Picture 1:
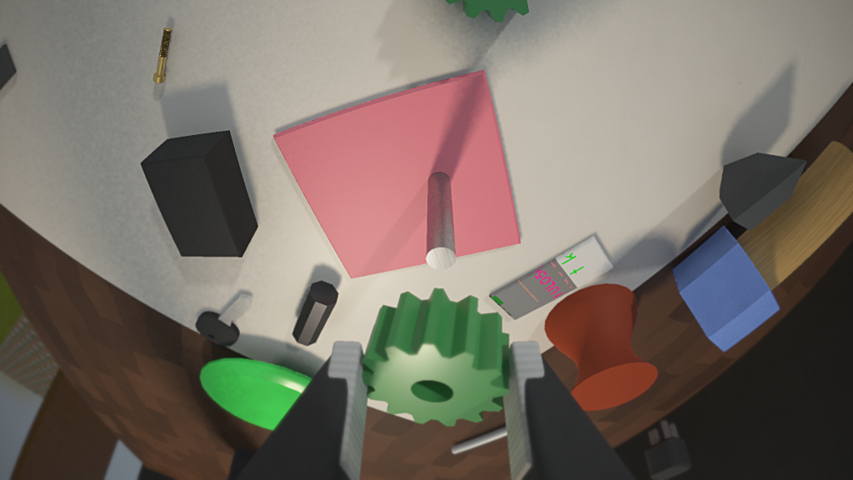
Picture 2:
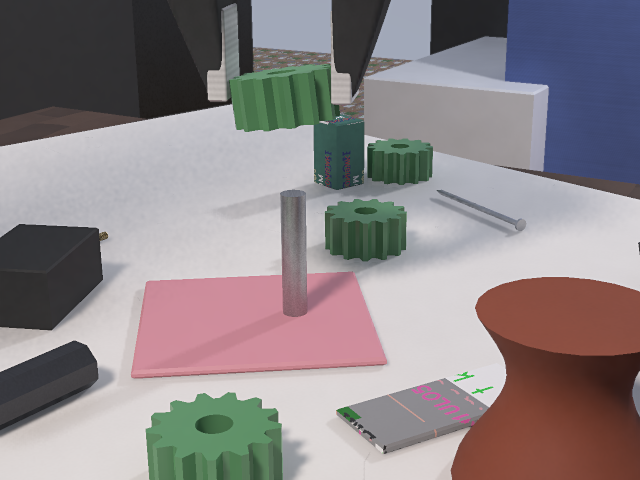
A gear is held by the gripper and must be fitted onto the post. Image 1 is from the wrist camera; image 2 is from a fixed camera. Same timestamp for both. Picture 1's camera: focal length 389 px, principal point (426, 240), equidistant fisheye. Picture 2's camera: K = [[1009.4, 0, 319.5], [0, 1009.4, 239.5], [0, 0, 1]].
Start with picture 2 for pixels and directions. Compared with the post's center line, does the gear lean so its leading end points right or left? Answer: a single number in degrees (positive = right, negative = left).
7

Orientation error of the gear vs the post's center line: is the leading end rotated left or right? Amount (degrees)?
right, 7°

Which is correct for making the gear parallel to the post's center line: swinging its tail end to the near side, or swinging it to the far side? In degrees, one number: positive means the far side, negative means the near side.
-5

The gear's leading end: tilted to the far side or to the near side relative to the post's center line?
near side

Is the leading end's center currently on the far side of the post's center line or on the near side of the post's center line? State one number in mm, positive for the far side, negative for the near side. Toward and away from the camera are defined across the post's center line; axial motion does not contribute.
-3
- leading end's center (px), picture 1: (440, 337)
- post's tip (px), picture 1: (441, 258)
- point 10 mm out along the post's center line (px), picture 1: (441, 287)
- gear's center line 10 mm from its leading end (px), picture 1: (434, 374)
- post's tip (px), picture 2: (292, 193)
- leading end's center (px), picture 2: (288, 121)
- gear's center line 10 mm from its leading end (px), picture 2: (283, 86)
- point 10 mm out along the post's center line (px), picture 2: (292, 160)
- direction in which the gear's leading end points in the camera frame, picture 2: [0.13, 0.96, 0.25]
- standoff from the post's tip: 22 mm
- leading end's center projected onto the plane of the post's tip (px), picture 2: (289, 196)
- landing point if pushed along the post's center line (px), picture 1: (439, 268)
